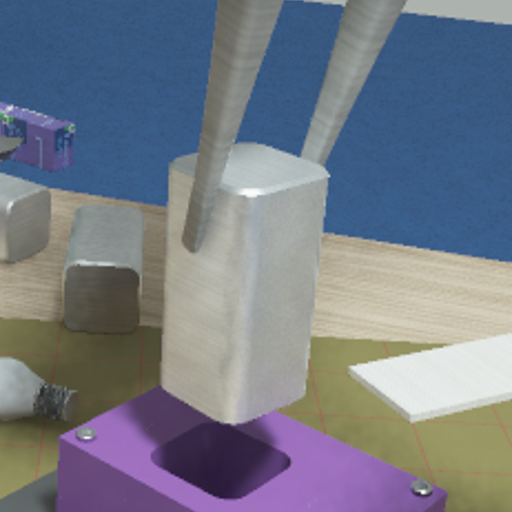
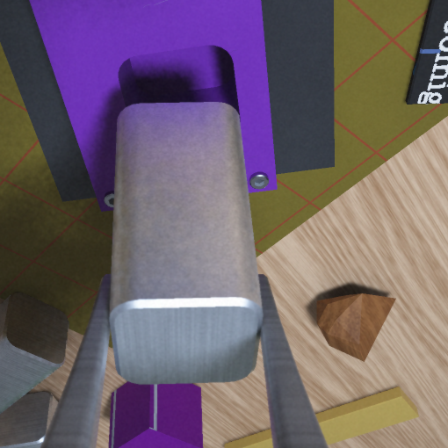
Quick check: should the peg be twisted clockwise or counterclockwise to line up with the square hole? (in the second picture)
counterclockwise
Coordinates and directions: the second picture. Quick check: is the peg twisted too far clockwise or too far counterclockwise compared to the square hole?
clockwise
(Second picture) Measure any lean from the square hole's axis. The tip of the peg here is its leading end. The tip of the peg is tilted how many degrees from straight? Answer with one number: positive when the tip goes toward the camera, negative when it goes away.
+2°
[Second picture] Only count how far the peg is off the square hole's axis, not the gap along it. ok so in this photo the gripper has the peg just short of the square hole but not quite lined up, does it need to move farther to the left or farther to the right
farther to the right
